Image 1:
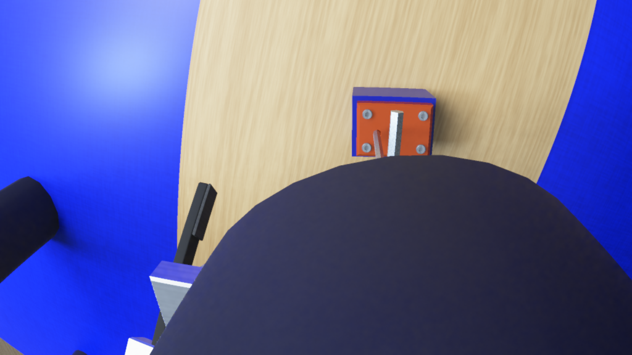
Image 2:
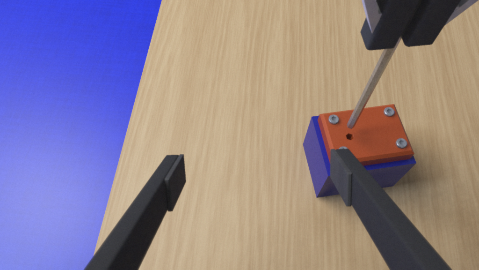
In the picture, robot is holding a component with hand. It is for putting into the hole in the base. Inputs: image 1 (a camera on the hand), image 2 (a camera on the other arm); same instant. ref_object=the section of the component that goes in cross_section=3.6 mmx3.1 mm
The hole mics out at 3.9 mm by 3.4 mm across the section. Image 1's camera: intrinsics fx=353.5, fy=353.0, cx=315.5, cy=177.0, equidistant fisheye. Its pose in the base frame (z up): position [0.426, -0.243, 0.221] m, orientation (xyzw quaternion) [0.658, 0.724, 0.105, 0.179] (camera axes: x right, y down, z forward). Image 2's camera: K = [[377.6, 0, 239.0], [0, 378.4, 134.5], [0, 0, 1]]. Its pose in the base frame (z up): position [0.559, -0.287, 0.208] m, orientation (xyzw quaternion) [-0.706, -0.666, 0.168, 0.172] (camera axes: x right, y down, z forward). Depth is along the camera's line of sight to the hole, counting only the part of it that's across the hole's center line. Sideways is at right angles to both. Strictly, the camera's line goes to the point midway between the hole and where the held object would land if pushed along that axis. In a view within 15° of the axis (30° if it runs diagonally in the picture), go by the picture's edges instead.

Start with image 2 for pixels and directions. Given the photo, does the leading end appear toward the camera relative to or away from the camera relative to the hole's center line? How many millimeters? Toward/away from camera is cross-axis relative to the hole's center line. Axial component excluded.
away, 1 mm

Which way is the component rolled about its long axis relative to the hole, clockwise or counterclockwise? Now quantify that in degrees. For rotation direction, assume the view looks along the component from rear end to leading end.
Hard to tell from this view: probably between 9° clockwise and 26° counterclockwise. A closer look or another angle would help.
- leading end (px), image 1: x=376, y=133
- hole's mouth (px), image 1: x=377, y=133
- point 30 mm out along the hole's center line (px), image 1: x=380, y=151
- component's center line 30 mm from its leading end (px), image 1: x=379, y=152
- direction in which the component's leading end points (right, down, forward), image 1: [0.12, -0.39, 0.91]
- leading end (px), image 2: x=350, y=125
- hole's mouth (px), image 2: x=349, y=136
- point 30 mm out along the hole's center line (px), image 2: x=367, y=103
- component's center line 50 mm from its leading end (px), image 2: x=384, y=58
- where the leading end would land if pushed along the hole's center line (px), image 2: x=346, y=133
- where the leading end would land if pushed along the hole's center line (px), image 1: x=375, y=129

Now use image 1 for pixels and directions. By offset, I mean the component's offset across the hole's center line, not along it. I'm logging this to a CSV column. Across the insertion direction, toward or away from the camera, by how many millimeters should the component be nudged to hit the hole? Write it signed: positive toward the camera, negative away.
-2
